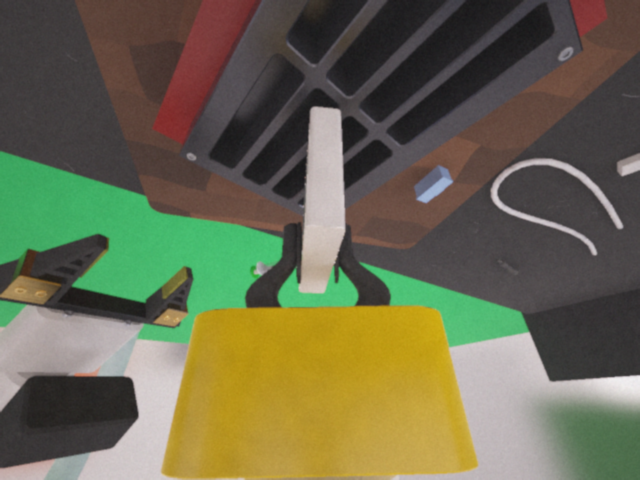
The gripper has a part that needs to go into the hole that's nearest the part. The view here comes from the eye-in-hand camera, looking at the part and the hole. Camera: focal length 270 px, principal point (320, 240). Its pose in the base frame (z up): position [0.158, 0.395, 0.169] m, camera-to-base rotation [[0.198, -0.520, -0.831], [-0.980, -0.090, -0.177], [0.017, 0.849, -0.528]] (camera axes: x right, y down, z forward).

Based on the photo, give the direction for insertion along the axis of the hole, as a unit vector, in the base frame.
[0.00, 0.00, -1.00]
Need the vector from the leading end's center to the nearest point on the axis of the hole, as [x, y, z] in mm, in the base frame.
[-3.4, 1.9, 0.0]
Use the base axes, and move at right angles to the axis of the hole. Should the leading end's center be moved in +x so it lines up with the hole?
No
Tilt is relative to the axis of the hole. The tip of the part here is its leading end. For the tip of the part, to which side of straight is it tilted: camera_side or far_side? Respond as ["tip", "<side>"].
["tip", "camera_side"]
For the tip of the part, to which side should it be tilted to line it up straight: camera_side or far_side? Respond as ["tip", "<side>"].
["tip", "far_side"]
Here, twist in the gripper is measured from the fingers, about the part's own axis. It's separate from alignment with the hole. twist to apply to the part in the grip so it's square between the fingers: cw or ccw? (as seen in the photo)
ccw
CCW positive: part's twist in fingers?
-6°
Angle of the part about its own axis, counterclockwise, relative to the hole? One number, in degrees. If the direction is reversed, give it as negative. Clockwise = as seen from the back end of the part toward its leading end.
36
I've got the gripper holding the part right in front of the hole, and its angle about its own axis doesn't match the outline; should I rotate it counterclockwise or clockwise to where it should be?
Rotate it 36° clockwise.
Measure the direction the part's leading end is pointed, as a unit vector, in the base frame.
[0.04, -0.02, -1.00]
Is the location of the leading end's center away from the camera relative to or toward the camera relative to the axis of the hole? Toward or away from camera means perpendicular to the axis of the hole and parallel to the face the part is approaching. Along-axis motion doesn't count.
Toward
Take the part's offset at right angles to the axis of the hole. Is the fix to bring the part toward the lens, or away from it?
Away from the lens, 3.0 mm.
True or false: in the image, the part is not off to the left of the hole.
True
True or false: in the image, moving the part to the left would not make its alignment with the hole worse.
True
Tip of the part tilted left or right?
Right
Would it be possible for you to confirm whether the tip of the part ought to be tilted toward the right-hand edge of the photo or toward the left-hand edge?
It ought to be tilted toward the left-hand edge.
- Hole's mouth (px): (314, 164)
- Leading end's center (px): (319, 163)
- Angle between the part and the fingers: 3°
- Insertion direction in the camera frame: [-0.02, -0.85, 0.53]
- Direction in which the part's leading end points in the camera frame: [0.01, -0.87, 0.50]
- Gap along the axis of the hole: 1.8 mm
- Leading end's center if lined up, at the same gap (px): (314, 167)
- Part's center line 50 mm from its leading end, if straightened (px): (320, 238)
